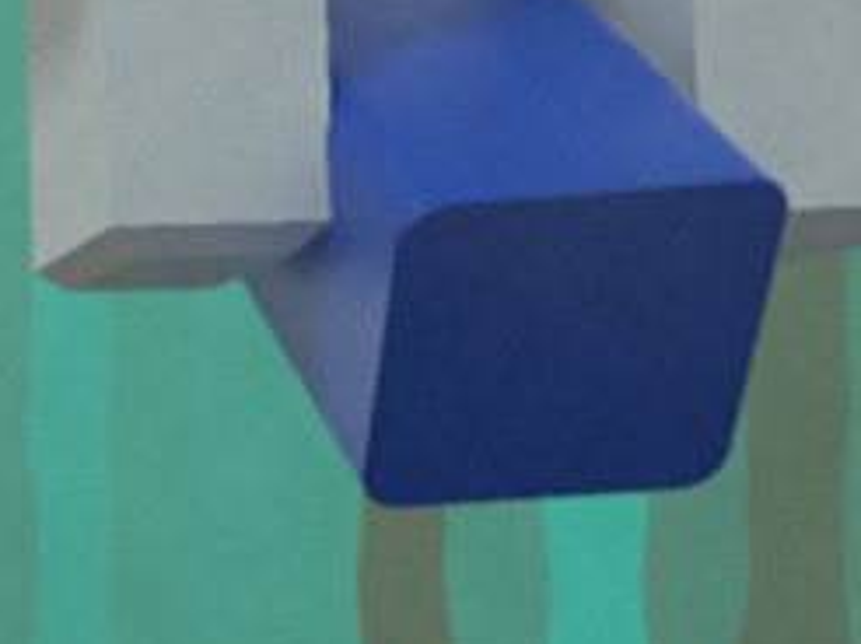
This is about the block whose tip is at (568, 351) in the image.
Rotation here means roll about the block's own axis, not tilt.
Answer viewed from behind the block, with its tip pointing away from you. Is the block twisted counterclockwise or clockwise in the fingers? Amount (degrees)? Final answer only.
5° clockwise

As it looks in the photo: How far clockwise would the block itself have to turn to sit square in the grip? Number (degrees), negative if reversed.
5

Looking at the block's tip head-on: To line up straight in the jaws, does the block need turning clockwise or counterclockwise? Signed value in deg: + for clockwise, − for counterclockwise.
5

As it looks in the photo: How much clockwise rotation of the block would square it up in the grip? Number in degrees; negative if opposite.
5
